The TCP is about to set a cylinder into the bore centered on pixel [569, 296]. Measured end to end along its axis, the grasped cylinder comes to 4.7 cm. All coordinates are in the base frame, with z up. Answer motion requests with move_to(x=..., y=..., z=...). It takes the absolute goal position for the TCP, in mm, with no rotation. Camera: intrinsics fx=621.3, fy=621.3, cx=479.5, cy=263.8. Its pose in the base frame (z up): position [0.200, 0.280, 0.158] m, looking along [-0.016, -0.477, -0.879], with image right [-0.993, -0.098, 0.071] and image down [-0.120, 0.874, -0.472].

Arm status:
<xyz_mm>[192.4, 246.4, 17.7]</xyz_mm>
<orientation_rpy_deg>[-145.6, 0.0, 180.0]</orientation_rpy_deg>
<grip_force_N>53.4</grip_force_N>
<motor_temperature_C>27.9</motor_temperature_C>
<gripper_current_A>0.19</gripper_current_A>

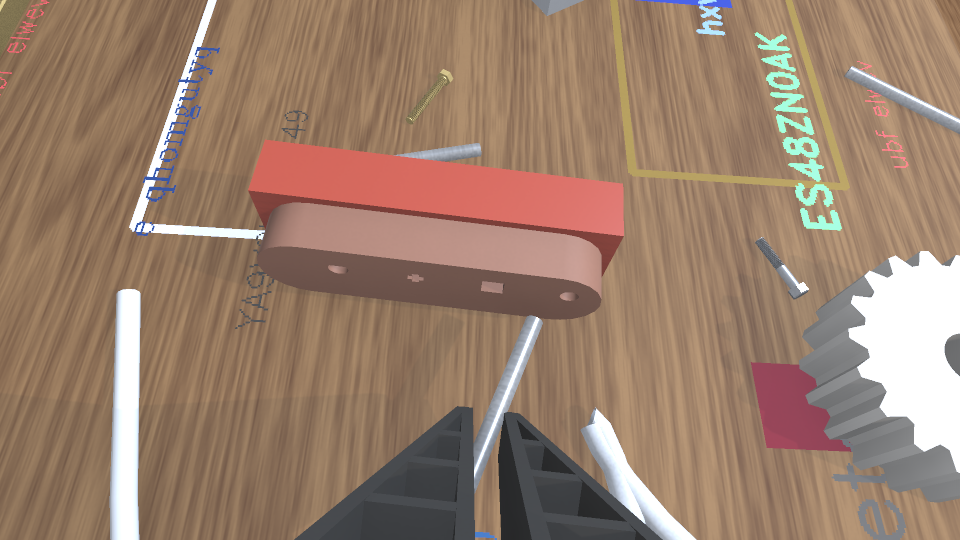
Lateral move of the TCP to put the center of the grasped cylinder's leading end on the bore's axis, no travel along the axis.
move_to(x=185.5, y=246.4, z=25.6)
